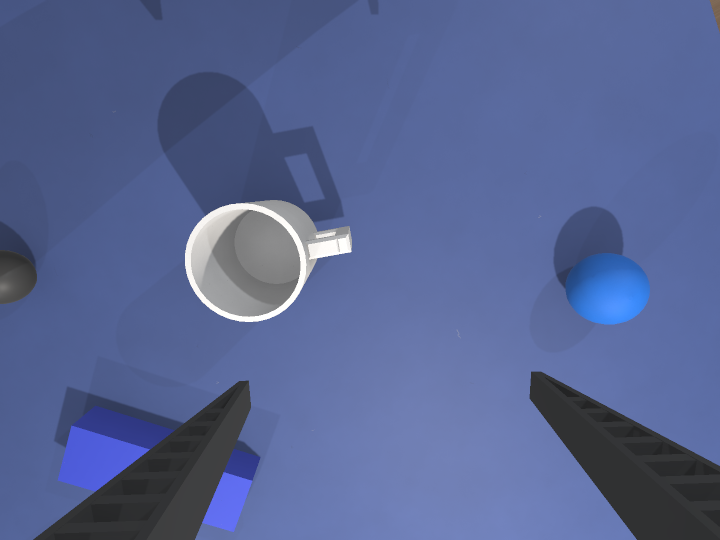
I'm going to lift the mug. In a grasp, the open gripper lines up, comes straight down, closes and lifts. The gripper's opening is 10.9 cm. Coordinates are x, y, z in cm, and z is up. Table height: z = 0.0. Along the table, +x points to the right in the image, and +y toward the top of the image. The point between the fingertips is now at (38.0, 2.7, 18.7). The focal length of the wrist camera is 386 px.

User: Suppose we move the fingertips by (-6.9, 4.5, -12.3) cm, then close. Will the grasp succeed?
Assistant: Yes

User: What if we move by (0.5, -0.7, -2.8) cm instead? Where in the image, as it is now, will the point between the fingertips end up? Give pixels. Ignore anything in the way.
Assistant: (396, 372)

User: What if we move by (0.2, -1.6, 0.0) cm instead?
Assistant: (394, 425)

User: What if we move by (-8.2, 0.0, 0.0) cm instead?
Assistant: (179, 391)

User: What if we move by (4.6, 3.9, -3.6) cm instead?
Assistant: (484, 272)
